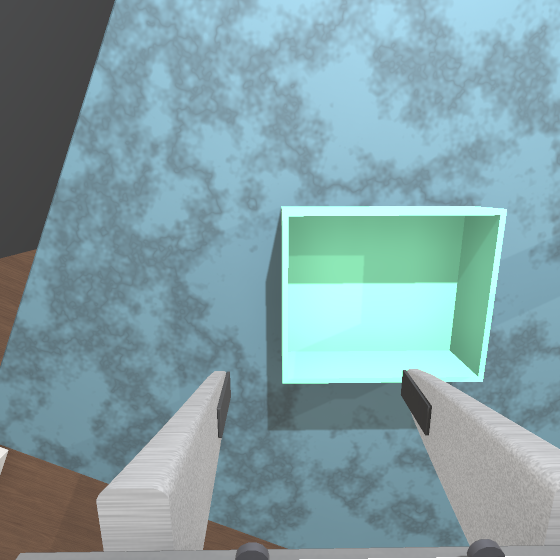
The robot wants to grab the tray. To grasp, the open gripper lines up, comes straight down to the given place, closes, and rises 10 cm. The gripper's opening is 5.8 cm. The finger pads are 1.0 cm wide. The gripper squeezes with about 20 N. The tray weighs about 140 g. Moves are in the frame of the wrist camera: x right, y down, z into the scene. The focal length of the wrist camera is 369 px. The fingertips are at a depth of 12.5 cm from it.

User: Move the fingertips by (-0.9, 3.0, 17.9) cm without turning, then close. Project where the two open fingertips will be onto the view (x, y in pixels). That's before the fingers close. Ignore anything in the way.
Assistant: (248, 359) and (318, 359)

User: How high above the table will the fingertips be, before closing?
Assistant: 1.6 cm

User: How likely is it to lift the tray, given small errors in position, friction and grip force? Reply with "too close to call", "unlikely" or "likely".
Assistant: unlikely
